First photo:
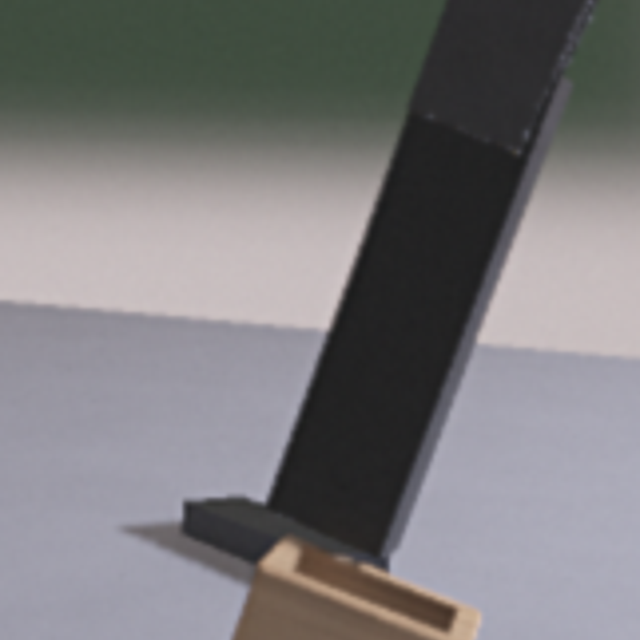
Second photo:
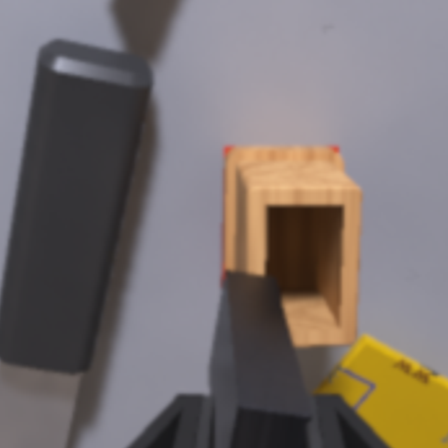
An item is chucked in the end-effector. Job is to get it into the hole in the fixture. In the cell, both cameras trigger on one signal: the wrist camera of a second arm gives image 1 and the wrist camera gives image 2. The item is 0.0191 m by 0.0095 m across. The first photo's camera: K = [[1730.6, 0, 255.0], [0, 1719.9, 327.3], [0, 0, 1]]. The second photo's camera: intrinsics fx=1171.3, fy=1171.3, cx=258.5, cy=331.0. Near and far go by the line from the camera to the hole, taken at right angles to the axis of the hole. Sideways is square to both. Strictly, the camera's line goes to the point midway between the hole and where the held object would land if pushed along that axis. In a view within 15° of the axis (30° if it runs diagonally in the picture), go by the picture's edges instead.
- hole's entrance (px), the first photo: (373, 588)
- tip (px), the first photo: (330, 530)
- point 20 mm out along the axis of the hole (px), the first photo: (421, 459)
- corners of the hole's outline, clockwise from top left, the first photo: (303, 545), (460, 608), (449, 635), (283, 568)
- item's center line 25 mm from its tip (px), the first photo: (388, 374)
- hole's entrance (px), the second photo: (303, 268)
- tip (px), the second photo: (241, 321)
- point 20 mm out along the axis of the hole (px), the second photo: (317, 295)
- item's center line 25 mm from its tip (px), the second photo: (247, 362)
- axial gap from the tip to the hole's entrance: 2.5 mm
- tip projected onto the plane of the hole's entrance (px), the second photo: (240, 318)
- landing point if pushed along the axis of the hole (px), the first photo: (324, 545)
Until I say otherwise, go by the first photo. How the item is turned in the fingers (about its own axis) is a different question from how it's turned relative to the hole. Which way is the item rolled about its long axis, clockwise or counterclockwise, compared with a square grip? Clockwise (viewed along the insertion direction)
clockwise
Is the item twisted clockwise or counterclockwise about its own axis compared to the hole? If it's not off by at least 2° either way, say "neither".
clockwise
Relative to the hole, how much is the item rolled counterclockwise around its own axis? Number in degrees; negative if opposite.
-9
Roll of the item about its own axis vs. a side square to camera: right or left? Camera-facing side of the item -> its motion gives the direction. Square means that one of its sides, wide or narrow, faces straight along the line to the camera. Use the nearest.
left
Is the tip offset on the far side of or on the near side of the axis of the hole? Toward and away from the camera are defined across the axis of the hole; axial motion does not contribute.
far side
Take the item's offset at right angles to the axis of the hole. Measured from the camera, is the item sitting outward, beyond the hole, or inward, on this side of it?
Outward
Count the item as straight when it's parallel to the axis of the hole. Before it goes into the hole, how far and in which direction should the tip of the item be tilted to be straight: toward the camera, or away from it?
2° away from the camera
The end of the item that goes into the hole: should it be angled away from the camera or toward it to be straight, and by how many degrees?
Away from the camera, 2°
